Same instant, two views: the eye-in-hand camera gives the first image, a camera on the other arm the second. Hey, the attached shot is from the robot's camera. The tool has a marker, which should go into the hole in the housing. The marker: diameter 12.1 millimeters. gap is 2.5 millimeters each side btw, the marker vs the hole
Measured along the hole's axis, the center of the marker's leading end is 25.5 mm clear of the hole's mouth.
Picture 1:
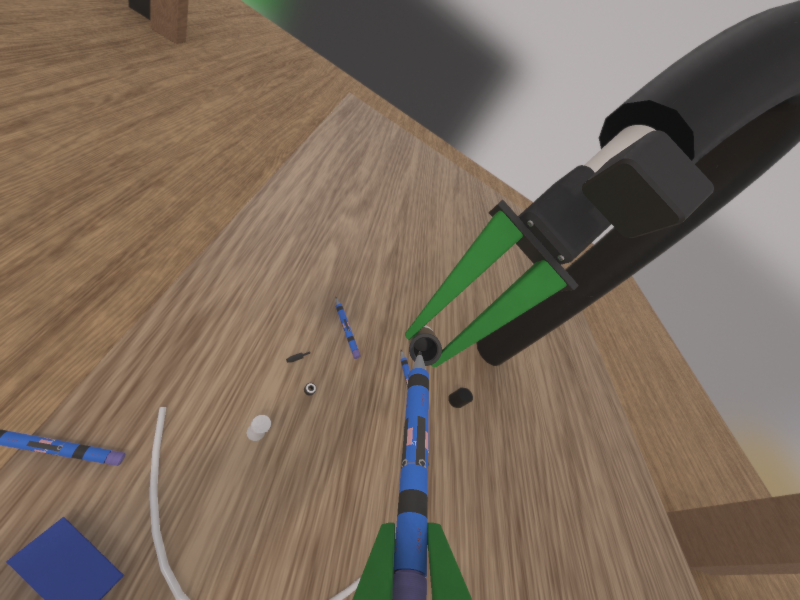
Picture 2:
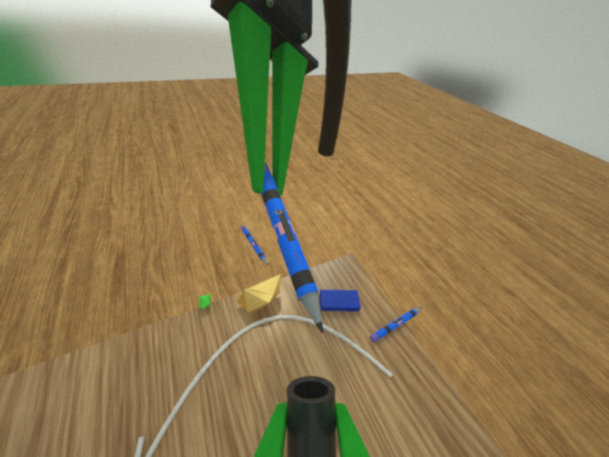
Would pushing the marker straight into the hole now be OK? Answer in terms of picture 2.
Not yet. Swing the marker's tail end 21° to the right and 25° nearer to the camera, pivoting on its leading end. Move the marker 6 mm to the left. Then guide it straight in.
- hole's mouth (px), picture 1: (425, 349)
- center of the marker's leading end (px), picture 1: (419, 351)
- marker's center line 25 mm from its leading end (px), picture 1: (418, 381)
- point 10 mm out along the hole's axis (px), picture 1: (426, 352)
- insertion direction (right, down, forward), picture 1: [0.02, -0.04, 1.00]
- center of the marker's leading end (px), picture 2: (322, 332)
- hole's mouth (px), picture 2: (310, 387)
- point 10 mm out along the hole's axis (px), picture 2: (310, 366)
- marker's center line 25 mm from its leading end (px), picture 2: (305, 287)
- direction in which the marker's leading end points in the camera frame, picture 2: [0.34, 0.80, -0.50]
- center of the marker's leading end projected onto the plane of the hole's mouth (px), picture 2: (323, 386)
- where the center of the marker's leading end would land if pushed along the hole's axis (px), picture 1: (418, 344)
